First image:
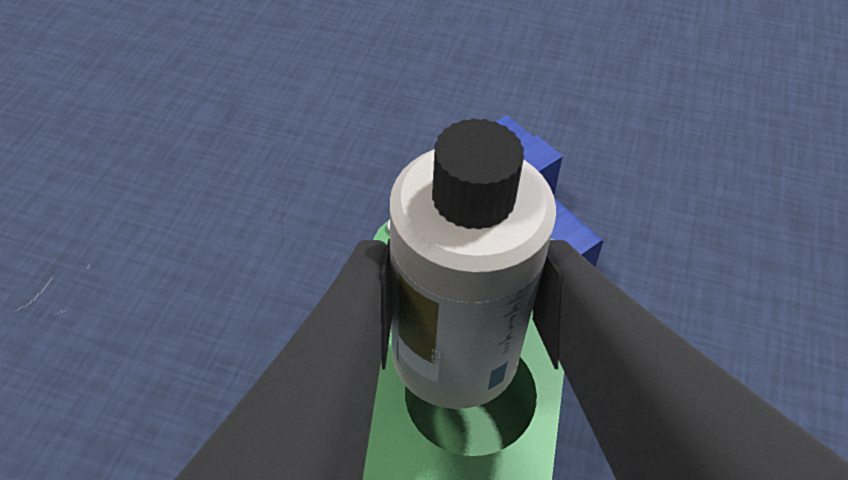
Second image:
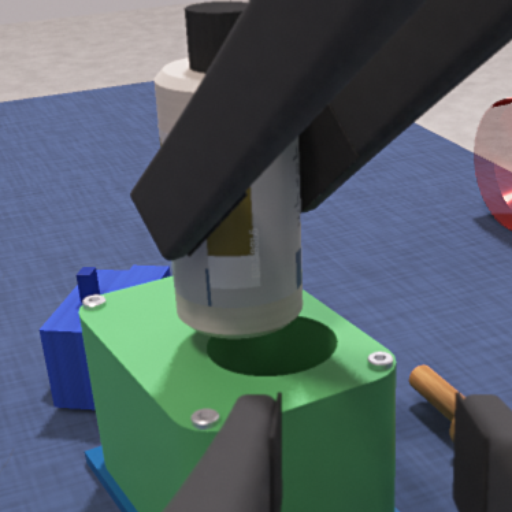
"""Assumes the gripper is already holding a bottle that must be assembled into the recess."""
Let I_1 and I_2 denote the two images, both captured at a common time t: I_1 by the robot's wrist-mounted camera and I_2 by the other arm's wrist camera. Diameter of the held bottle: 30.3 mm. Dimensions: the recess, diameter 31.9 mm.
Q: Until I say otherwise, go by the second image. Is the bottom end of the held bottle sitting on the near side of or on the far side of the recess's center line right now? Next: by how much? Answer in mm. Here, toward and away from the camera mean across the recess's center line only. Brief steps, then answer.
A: The second image: lower end at [240, 314], recess at [272, 343]
The first image: lower end at [454, 353], recess at [470, 392]
Let g be the gap along the axis, d the offset away from the second image's camera, and s the offset to the right in the second image
s ≈ -7.1 mm
In the second image it looks 7.5 mm out along the axis: 0.88 g + 0.47 d + 0.01 s = 7.5
In the first image it looks 8.5 mm out along the axis: 0.44 g + 0.78 d - 0.45 s = 8.5
Solving: g = 7.1 mm, d = 2.8 mm
Final answer: far side, 2.8 mm
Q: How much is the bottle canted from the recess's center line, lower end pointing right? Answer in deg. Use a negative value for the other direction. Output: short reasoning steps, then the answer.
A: Lower end at [240, 314]
50 mm back along its center line: [227, 104]
If it were straight, that would be at [223, 106]
The difference has a component of 3.7 px right
At about 4.64 px/mm, that's 3.7 / 4.64 = 0.8 mm
Its upper end leans asin(0.8 / 50) = 1° that way, so its lower end points left
Final answer: -1
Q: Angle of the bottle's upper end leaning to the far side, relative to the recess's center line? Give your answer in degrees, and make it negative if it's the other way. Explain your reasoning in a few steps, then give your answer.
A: If it were straight, the bottle would be seen about 64° from end-on
It's seen about 65° from end-on
Its upper end leans 65 - 64 = 1° to the far side, so its lower end points to the near side
Final answer: 1
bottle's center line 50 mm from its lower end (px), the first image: [470, 224]
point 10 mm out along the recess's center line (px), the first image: [472, 373]
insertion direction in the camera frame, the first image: [0.00, 0.60, 0.80]
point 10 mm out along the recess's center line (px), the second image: [269, 306]
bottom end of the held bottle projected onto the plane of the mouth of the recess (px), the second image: [242, 340]
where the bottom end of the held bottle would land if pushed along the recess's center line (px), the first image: [453, 367]
